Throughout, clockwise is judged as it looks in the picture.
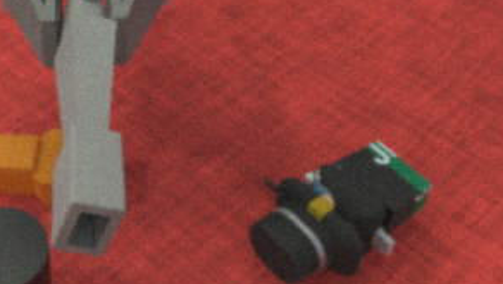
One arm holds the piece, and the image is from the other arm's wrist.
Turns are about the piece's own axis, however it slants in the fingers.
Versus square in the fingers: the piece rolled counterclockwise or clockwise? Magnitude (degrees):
Clockwise, 19 degrees
